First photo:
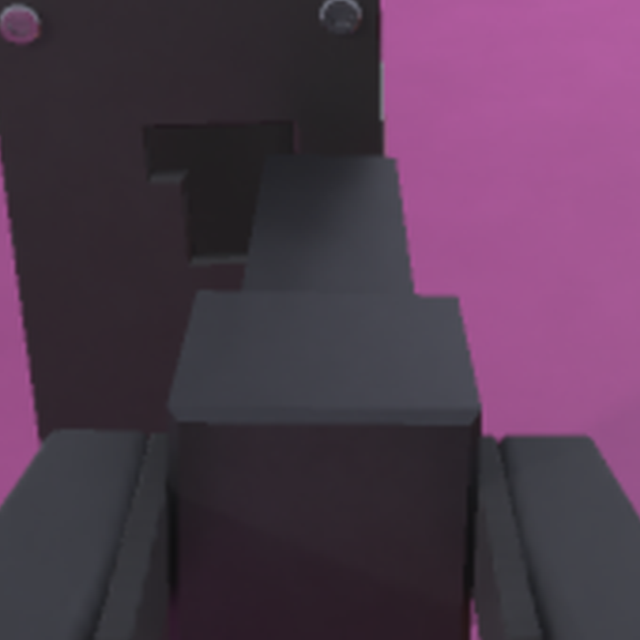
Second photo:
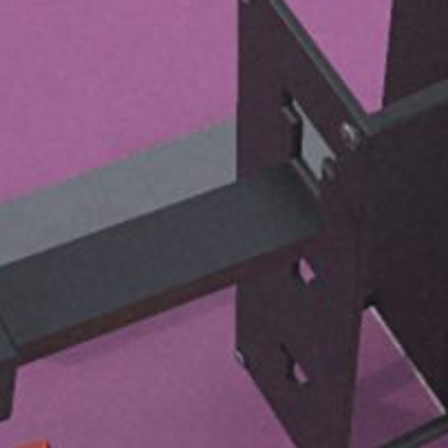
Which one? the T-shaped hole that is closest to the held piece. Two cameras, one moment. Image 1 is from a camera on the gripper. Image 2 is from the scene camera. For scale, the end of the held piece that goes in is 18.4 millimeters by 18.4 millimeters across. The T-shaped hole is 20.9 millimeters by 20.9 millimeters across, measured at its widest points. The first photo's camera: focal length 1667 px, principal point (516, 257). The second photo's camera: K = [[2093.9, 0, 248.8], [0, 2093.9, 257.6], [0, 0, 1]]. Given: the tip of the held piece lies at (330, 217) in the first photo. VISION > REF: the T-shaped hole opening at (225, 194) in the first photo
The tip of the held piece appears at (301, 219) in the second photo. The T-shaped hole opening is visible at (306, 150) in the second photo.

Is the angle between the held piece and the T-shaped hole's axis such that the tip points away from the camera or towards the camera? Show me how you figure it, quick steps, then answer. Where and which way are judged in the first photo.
Tip at (330, 217)
50 mm back along its center line: (327, 334)
If it were straight, that would be at (331, 383)
The difference has a component of 46.9 px towards the camera
At about 7.69 px/mm, that's 46.9 / 7.69 = 6.1 mm
Its back end leans asin(6.1 / 50) = 7° that way, so its tip points away from the camera
Final answer: Away
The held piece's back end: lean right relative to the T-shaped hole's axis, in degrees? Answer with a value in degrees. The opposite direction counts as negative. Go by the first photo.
-1
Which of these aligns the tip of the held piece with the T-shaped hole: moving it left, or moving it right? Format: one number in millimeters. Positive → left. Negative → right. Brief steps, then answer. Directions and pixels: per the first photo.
Tip at (330, 217), T-shaped hole at (225, 194)
Gap along the axis ≈ 10.1 mm
Pushed straight in, it lands at (330, 191)
Its miss has a component of 103.9 px right
Scale that way ≈ 6.8 px/mm
Offset = 103.9 / 6.8 = 15.3 mm
Final answer: +15.3
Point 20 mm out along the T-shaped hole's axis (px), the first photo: (217, 248)
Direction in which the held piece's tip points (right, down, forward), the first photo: [-0.10, -0.29, 0.95]
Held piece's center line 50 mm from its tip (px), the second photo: (92, 297)
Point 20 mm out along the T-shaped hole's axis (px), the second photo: (226, 185)
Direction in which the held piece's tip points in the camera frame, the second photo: [0.87, -0.33, 0.37]
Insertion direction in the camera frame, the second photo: [0.87, -0.40, 0.28]
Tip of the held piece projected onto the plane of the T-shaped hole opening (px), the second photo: (341, 201)
